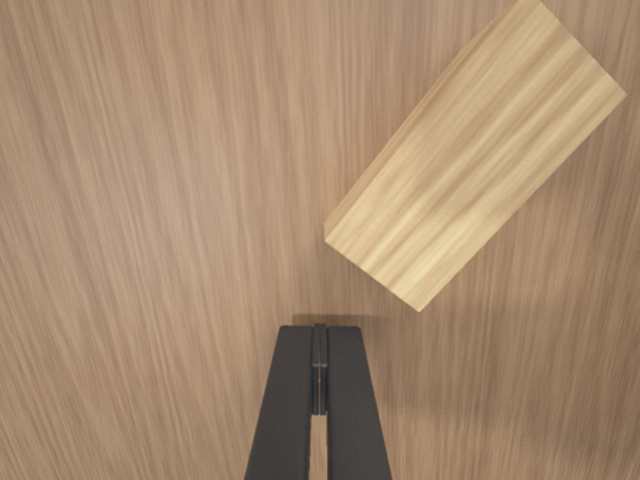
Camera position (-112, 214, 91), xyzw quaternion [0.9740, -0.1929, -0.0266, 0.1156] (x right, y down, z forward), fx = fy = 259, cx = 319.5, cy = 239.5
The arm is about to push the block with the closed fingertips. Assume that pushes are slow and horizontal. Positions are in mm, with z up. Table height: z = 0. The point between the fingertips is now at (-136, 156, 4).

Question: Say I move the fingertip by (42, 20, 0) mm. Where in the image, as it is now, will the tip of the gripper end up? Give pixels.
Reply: (408, 258)

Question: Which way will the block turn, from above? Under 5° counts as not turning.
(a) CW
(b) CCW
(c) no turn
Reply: b
